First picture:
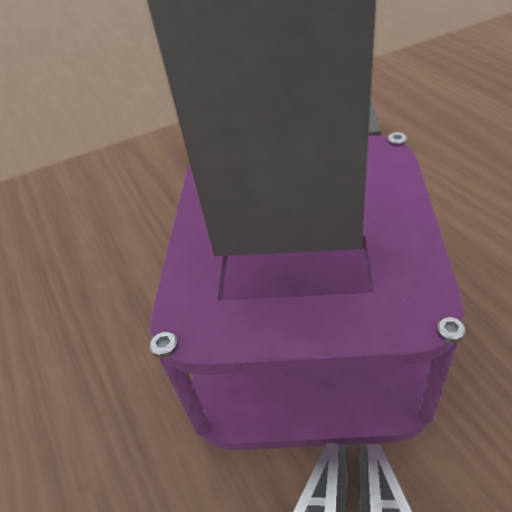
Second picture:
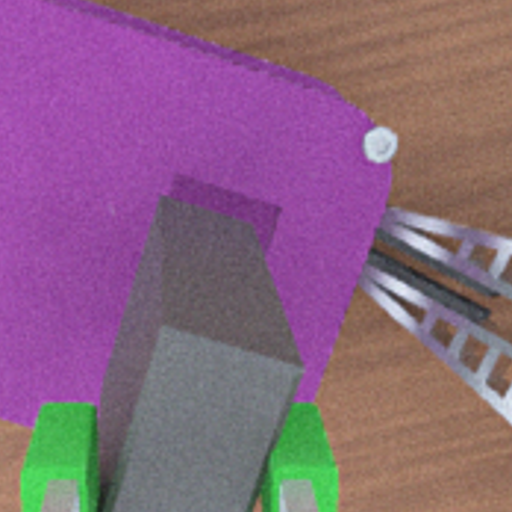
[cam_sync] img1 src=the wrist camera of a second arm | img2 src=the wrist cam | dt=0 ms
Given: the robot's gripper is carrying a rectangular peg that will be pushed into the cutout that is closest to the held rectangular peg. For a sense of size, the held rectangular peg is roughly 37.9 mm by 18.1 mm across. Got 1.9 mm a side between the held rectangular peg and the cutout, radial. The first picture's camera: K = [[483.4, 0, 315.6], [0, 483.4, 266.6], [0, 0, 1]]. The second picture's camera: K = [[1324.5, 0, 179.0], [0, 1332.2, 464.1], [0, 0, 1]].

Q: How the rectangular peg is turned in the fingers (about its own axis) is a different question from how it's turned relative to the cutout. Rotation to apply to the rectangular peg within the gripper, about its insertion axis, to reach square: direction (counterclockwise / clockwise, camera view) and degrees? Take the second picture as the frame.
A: counterclockwise, 18°
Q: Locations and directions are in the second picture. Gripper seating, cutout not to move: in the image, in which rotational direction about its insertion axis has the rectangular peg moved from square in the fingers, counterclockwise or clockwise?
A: Clockwise
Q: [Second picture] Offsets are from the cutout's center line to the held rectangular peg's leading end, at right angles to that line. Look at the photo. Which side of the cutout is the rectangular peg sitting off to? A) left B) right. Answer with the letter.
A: A
